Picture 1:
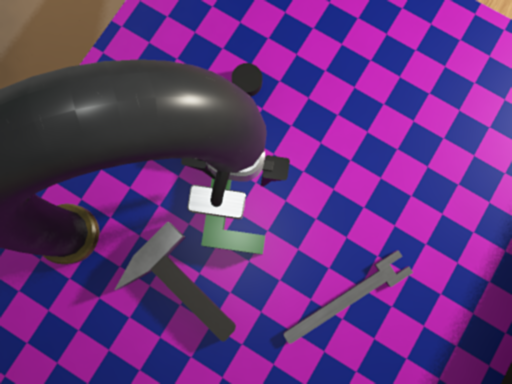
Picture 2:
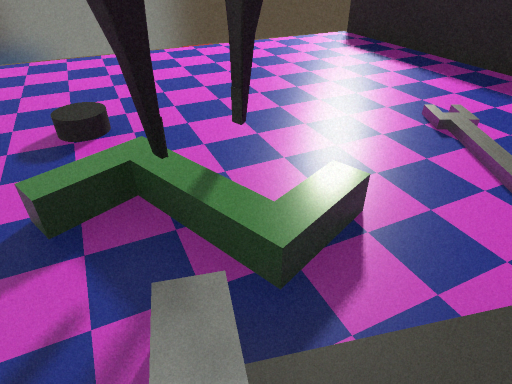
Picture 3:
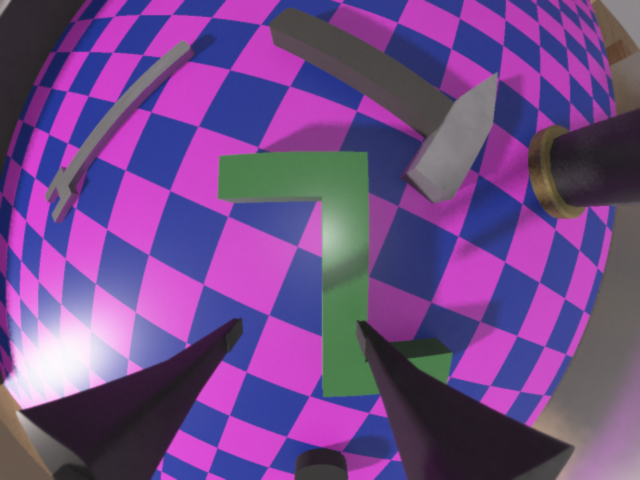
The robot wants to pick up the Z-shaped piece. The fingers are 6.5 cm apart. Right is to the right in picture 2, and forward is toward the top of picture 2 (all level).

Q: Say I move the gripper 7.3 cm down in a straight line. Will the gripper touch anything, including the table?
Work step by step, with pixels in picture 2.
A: Path of the gripper's tip: [203, 137] to [211, 221]
Height above the table: 4.0 cm to -3.3 cm
After 1.2 cm, a finger hits the Z-shaped piece at [169, 173].
Answer: Yes
